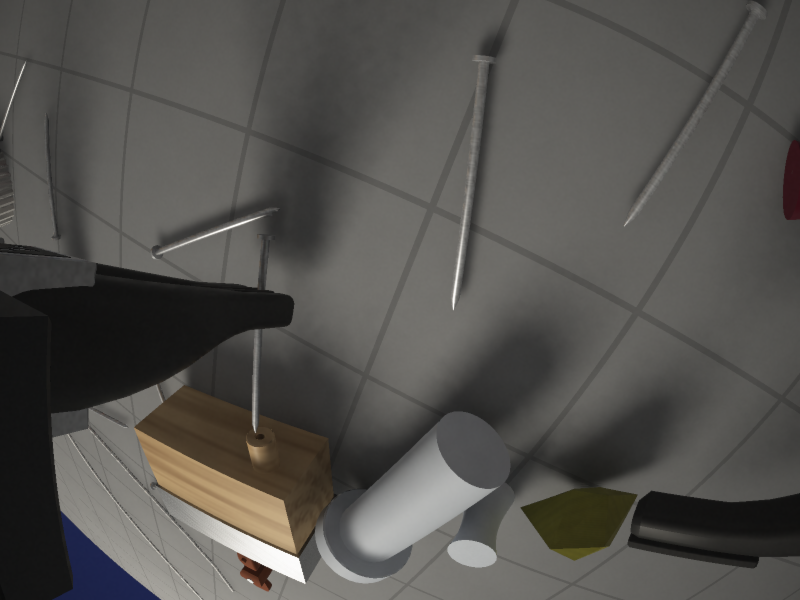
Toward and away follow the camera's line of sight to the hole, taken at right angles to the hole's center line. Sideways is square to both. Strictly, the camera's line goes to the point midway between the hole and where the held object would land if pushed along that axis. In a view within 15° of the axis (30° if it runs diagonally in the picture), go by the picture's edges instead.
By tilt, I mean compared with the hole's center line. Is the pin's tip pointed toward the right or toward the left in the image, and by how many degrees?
Toward the left, 11°
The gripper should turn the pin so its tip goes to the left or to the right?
So the tip goes to the right.
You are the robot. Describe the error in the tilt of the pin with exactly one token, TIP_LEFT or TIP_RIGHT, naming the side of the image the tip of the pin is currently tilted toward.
TIP_LEFT
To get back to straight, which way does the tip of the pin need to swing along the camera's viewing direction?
Away from the camera
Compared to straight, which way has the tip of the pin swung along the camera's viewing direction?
Toward the camera
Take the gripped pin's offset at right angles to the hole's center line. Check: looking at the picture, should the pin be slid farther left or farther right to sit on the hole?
Farther right
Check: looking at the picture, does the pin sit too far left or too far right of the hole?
Too far left
